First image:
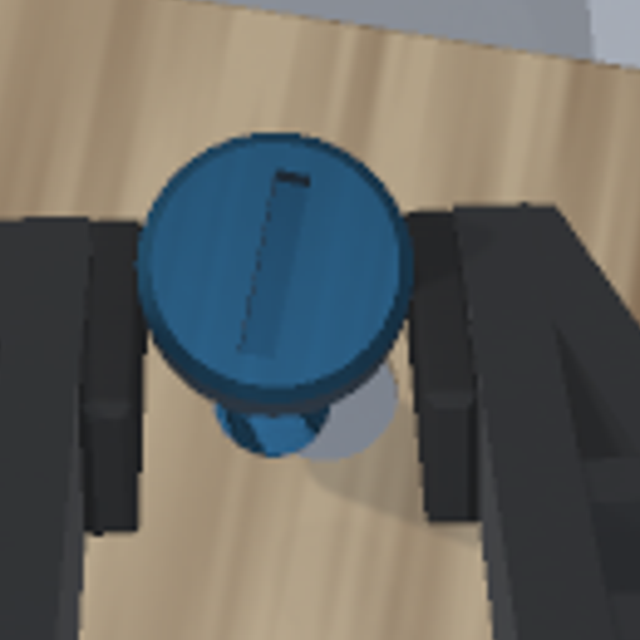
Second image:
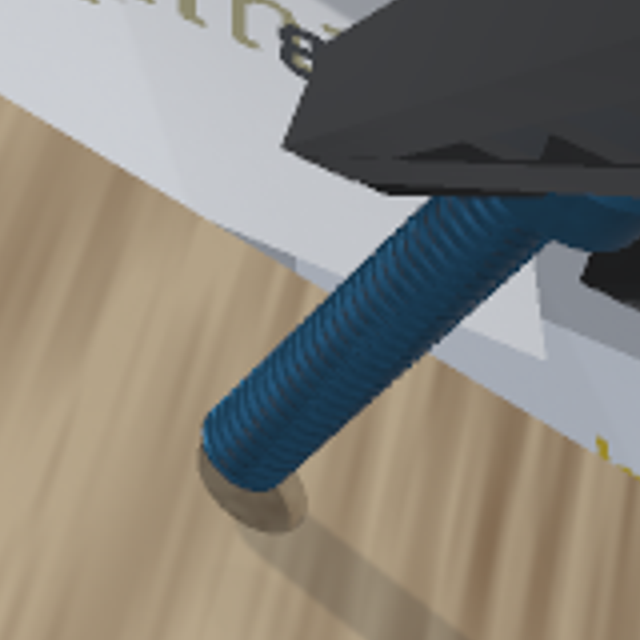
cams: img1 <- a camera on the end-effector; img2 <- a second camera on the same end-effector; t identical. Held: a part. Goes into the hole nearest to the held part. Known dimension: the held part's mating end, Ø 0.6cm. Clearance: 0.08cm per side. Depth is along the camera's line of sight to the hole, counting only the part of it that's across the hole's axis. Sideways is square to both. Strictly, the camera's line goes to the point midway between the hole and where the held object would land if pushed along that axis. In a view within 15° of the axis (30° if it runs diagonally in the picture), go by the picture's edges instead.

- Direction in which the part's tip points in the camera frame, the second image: [-0.41, 0.54, 0.73]
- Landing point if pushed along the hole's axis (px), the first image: (273, 420)
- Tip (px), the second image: (243, 449)
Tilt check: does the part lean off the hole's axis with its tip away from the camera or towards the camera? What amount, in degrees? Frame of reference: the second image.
Away, 7°
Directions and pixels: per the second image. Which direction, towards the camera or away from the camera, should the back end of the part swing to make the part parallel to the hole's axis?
Away
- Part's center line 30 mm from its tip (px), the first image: (274, 286)
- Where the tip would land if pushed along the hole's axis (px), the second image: (212, 484)
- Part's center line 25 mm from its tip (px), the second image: (491, 217)
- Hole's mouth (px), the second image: (252, 481)
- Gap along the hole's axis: 3.4 mm
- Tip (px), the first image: (272, 401)
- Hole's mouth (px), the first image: (324, 389)
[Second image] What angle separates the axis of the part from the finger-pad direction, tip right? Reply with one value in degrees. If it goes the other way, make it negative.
-1
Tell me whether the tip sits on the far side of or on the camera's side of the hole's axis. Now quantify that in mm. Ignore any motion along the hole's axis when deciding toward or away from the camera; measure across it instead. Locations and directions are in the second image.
Camera's side, 2.7 mm
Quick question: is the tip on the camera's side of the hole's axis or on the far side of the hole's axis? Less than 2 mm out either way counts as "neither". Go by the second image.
Camera's side
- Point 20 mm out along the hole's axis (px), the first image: (326, 260)
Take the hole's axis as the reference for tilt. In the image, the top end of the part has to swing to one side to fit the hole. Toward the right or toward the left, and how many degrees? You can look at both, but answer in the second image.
Toward the left, 4°
